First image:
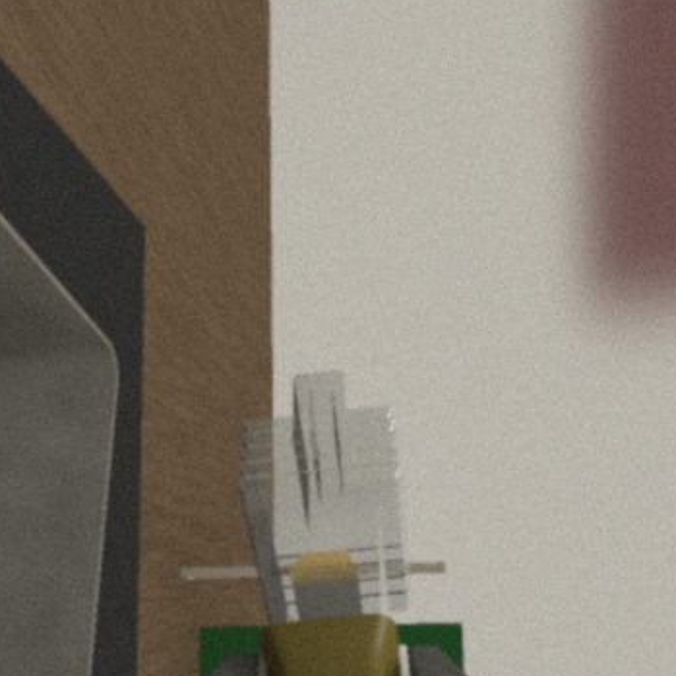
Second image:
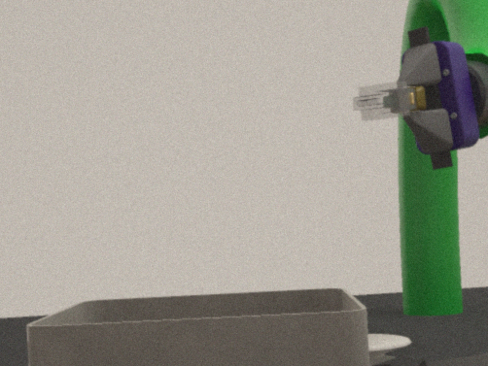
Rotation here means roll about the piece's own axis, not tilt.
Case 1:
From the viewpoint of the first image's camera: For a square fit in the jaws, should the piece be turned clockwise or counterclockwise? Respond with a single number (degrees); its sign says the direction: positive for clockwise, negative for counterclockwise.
5
